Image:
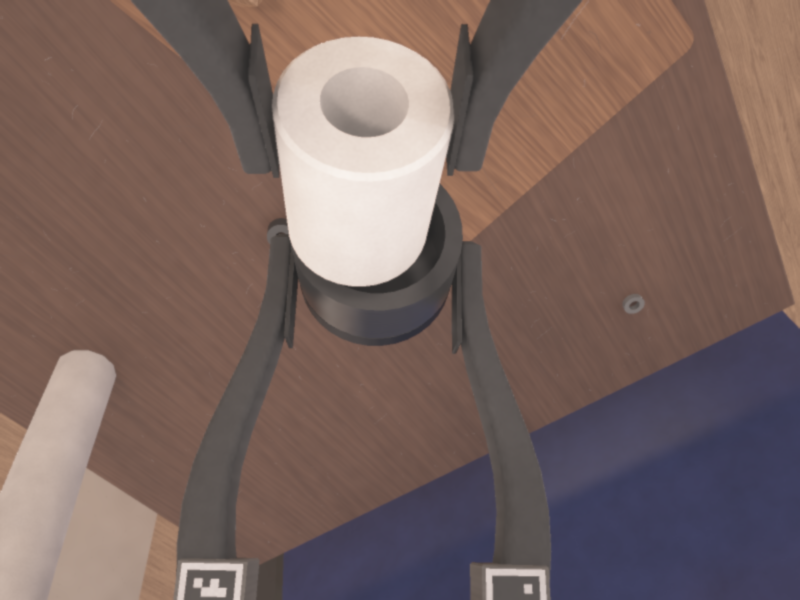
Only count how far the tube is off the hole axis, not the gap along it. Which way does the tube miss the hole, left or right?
left
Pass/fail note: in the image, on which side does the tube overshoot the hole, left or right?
Left
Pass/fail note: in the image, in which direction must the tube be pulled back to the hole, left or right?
Right
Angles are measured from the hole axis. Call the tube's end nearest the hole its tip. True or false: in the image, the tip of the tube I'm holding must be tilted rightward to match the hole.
True
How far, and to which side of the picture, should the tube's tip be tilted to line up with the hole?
2° to the right
